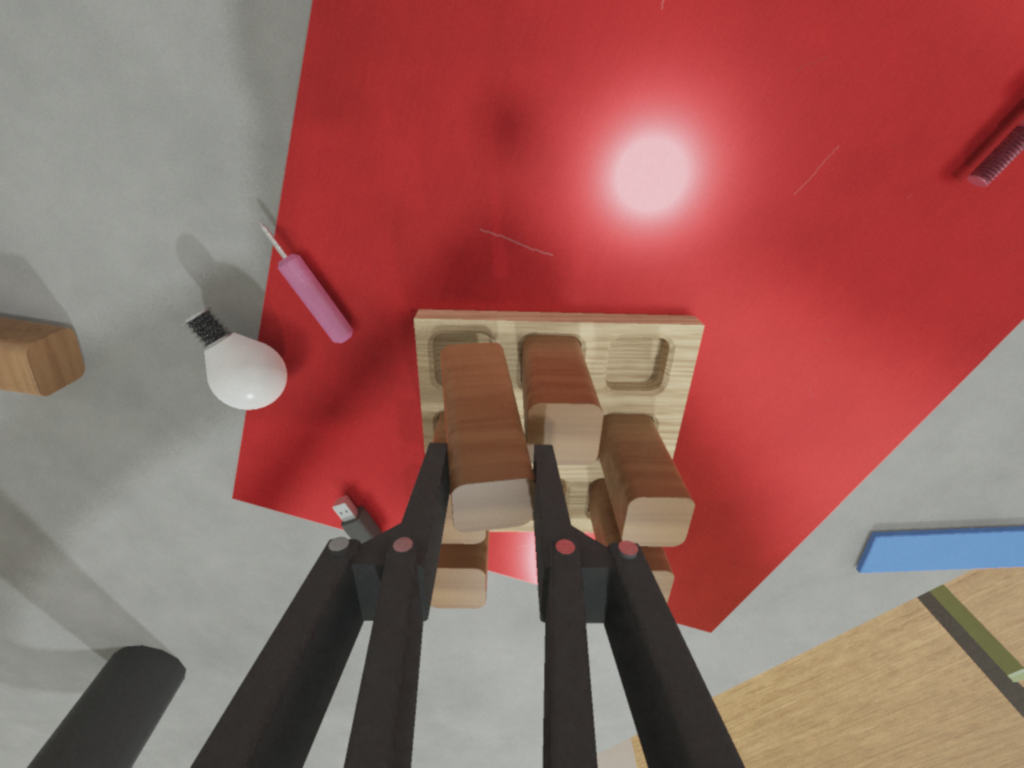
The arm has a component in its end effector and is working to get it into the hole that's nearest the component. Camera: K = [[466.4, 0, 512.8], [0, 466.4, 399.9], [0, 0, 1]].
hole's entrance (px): (462, 362)
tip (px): (472, 368)
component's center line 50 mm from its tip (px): (486, 458)
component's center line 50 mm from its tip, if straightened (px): (462, 433)
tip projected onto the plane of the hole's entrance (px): (475, 352)
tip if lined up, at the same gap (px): (459, 379)

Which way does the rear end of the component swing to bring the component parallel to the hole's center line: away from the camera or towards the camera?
towards

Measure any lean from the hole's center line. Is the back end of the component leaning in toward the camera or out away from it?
away

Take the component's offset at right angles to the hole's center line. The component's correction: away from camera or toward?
Away from the camera.

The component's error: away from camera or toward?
Toward the camera.

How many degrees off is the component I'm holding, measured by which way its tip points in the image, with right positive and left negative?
-11°

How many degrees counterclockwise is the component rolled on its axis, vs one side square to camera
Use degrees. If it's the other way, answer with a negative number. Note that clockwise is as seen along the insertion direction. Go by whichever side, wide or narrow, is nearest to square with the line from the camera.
-6
